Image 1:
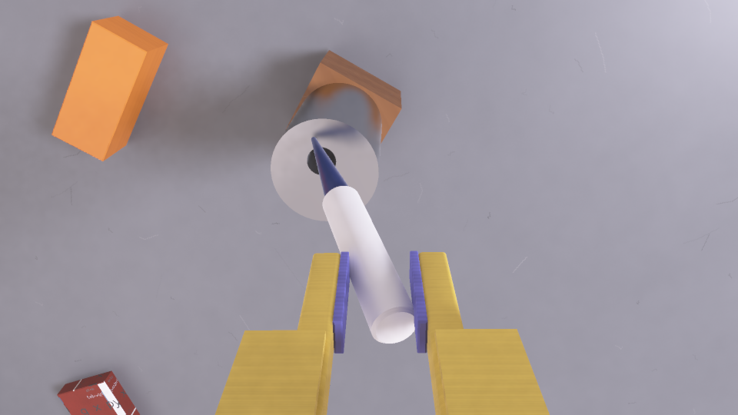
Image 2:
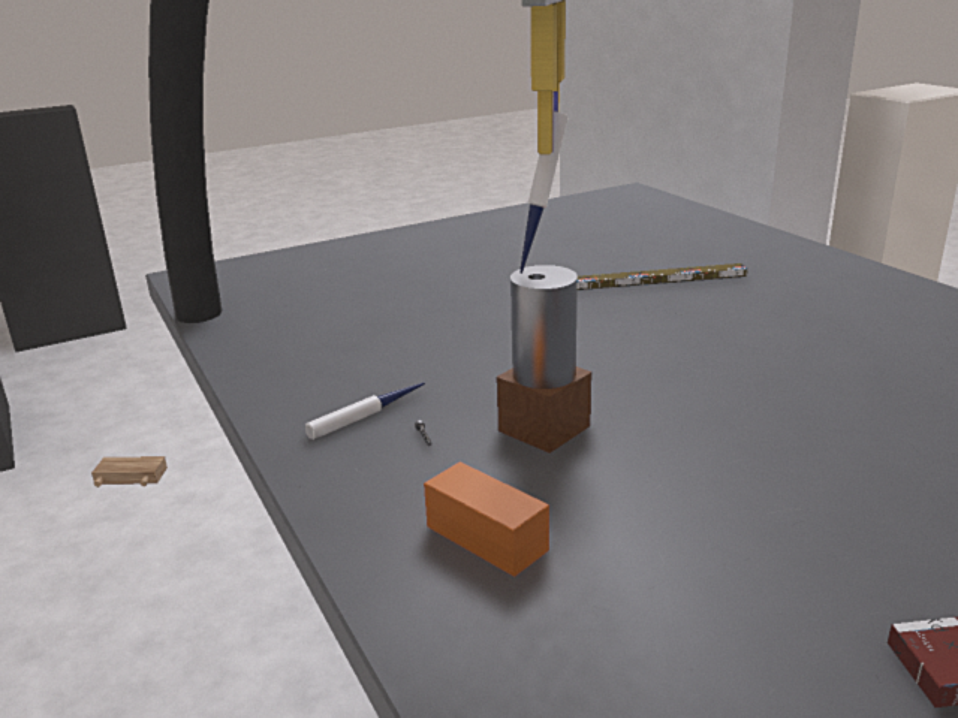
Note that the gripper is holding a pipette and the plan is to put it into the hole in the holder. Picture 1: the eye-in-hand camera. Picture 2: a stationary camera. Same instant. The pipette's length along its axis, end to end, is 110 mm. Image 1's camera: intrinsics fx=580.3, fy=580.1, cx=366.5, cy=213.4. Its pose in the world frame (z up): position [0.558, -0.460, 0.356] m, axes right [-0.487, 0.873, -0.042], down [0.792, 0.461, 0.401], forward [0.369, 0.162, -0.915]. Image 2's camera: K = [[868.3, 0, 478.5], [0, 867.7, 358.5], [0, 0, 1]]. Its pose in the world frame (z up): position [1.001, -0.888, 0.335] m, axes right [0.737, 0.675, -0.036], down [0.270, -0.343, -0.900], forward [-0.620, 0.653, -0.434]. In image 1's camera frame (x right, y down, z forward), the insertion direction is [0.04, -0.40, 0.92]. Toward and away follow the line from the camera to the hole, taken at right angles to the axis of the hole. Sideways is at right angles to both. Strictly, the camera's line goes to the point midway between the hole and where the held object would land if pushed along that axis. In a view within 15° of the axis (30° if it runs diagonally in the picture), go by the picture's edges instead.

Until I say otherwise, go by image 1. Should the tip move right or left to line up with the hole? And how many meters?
right, 0.0065 m
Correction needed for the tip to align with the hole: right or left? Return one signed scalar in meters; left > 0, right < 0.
-0.0065
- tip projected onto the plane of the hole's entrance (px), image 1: [314, 137]
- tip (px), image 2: [520, 273]
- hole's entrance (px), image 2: [536, 276]
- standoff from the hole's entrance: 0.0030 m
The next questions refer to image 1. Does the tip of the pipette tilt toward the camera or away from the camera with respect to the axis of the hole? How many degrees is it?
toward, 3.5°
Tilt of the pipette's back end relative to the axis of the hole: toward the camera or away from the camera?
away
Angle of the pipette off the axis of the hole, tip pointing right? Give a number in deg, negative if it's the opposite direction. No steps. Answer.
-21.0
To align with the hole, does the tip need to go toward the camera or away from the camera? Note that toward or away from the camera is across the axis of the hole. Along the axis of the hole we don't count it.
away
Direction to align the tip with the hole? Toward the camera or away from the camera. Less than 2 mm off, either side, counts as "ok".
away
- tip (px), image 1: [313, 139]
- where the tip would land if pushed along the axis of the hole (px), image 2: [521, 277]
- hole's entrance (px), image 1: [321, 161]
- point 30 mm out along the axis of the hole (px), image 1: [312, 186]
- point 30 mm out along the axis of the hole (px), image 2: [536, 235]
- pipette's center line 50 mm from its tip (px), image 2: [537, 201]
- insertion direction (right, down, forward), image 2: [0.04, 0.90, 0.43]
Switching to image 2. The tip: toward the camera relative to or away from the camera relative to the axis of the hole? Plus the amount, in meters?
toward, 0.0006 m
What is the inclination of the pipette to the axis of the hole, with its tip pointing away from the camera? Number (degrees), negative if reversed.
-16.1
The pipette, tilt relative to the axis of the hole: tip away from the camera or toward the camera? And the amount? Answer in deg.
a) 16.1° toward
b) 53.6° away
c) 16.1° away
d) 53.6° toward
a
